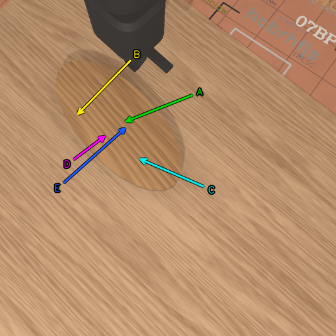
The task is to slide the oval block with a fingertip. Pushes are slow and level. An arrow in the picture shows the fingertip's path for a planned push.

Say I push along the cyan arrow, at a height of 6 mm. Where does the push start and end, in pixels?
From (203, 186) to (140, 159)

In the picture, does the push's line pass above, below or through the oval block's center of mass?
Below it

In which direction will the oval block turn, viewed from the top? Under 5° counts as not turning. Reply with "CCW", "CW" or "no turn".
CW
